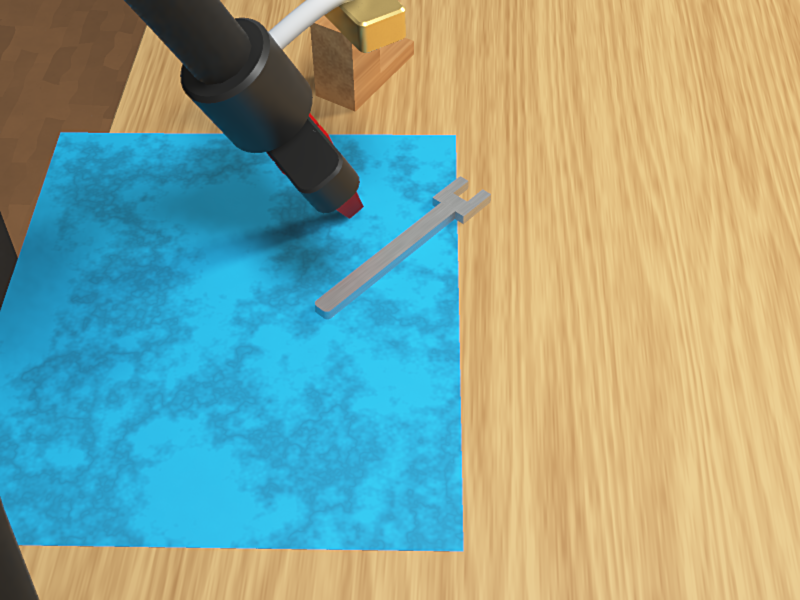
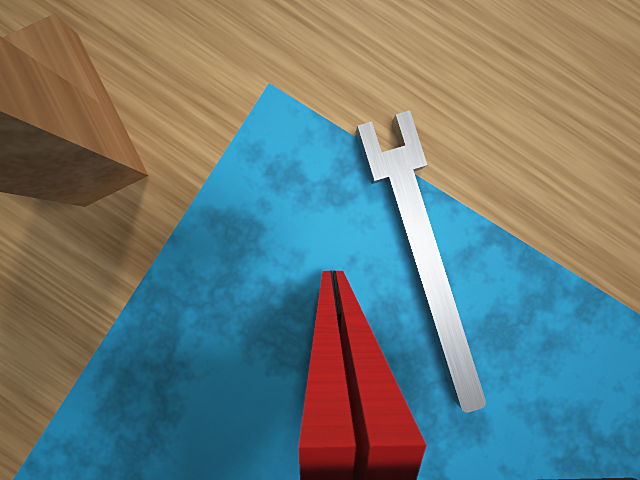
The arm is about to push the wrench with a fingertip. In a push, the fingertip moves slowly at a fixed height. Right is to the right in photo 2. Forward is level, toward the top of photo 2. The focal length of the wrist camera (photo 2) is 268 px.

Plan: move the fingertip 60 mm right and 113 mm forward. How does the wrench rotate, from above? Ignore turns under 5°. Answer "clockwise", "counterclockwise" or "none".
clockwise
